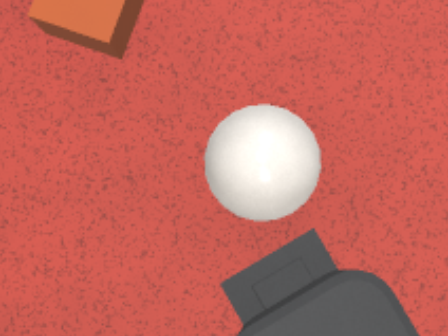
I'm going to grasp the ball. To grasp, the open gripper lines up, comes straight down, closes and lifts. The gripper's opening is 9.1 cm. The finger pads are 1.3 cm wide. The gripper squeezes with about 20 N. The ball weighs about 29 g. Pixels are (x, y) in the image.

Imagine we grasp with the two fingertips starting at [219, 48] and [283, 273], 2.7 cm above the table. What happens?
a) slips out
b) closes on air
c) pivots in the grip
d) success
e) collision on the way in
d
